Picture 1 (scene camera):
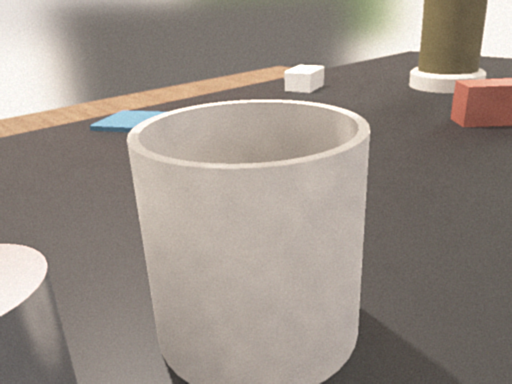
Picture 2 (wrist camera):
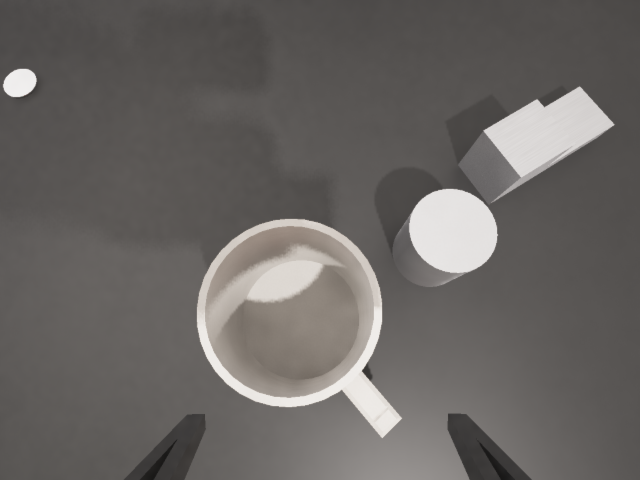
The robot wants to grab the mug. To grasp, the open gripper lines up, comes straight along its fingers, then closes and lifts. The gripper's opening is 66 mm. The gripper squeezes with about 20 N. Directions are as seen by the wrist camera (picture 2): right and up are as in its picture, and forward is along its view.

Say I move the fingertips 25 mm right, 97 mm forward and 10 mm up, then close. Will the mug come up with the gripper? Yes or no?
Yes

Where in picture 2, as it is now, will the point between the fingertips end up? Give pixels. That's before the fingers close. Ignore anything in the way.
(371, 315)

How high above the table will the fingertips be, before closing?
48 mm

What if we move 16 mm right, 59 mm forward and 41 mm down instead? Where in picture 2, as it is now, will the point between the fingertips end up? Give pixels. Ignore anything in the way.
(360, 453)

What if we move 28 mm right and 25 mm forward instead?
(409, 386)
